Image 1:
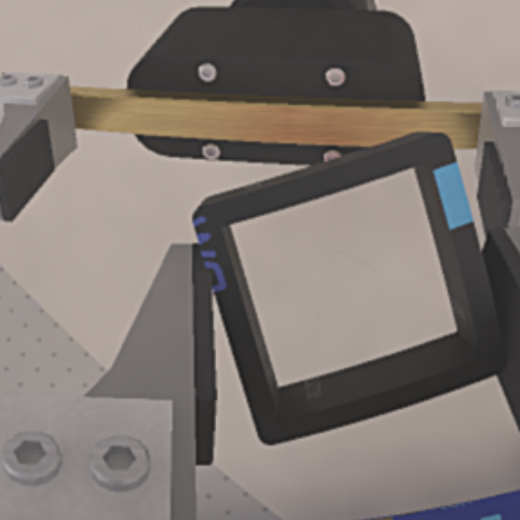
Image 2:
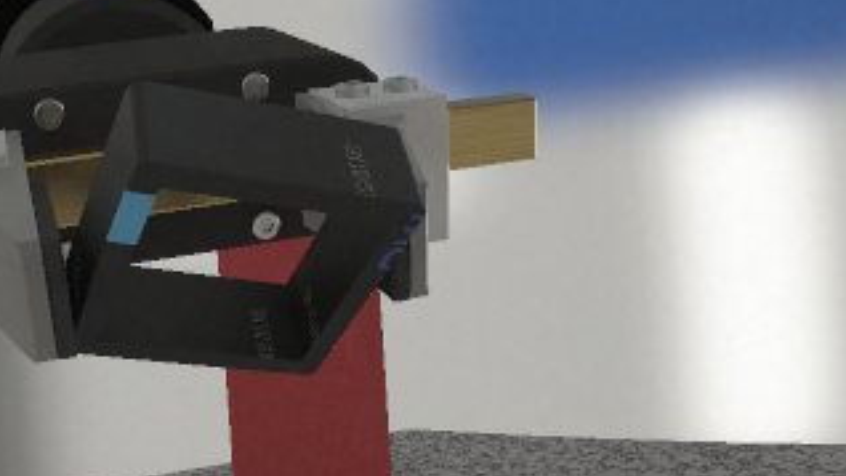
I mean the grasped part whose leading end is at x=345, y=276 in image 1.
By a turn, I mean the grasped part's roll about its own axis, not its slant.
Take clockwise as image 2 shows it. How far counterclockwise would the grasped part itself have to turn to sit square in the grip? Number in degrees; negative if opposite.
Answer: 16
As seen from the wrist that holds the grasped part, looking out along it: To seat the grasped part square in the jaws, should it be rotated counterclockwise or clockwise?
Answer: Clockwise
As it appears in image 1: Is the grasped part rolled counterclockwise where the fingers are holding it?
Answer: Yes
